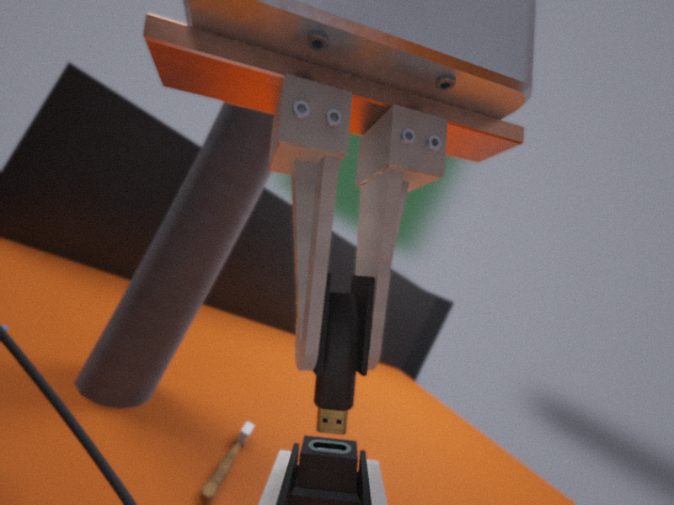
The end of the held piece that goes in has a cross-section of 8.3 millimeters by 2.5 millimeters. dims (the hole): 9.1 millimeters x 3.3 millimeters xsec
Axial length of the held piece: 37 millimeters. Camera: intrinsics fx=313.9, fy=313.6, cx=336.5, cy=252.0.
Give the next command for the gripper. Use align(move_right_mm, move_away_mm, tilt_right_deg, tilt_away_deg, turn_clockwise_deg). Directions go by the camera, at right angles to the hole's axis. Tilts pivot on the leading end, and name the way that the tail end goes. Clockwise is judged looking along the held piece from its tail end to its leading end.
align(0.0, -0.4, 0, 0, 0)

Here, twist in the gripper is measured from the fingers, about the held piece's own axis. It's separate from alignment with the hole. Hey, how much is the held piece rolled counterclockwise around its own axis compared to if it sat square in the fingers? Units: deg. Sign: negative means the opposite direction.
-20
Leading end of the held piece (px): [331, 431]
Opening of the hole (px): [329, 446]
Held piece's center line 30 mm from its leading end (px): [340, 318]
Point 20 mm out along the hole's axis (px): [336, 369]
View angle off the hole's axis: 63°
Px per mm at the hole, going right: 3.8
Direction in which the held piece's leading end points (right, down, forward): [-0.09, 0.99, -0.08]
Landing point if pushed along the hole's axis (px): [329, 445]
